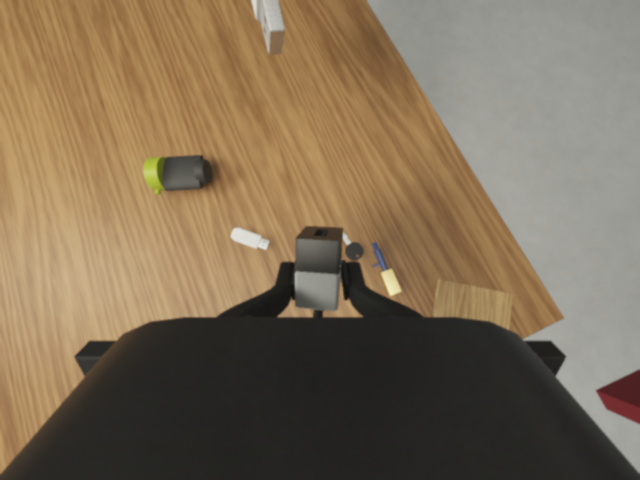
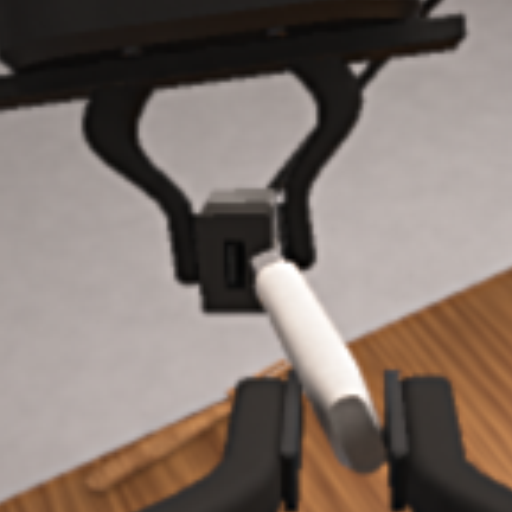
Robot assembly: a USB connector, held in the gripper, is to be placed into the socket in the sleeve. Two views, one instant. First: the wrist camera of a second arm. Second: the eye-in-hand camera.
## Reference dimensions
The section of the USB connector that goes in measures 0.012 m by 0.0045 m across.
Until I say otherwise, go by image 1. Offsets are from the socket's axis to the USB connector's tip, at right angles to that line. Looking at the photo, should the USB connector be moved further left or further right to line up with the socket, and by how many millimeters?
Further right, 17 mm

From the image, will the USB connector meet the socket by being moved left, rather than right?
No

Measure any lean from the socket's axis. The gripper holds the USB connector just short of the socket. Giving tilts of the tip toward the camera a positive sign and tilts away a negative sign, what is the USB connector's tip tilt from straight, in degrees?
+8.0°

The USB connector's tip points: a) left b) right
b

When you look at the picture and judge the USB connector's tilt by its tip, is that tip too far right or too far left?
The tip is too far right.

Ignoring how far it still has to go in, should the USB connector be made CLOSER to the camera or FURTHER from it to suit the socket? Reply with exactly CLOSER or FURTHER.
FURTHER

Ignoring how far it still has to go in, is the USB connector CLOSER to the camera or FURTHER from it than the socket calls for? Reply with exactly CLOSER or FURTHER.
CLOSER

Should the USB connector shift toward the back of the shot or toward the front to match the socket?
Toward the back
